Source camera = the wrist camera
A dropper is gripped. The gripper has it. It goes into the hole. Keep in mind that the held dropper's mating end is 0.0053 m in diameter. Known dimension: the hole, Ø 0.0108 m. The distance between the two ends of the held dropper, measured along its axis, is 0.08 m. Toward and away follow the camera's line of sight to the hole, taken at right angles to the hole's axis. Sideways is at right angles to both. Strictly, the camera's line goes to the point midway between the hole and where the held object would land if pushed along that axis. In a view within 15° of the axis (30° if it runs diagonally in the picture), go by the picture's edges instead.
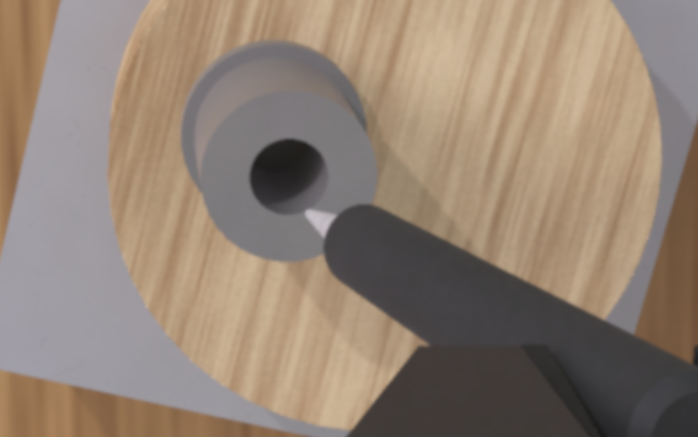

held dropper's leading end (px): [309, 213]
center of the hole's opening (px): [288, 177]
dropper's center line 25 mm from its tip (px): [383, 258]
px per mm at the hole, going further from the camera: 7.1
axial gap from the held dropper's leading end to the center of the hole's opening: 15 mm
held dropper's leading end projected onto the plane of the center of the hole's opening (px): [294, 174]

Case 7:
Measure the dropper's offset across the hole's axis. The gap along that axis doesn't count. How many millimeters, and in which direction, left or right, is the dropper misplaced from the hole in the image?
1 mm, right

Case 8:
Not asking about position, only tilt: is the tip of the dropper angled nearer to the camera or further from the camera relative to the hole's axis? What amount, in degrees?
5° further

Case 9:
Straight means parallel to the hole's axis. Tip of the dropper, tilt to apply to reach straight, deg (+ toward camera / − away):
5°

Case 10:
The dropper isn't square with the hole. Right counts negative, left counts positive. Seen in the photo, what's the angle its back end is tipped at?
-13°

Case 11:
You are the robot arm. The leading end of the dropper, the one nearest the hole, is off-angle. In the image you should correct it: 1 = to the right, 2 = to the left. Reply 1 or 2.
1
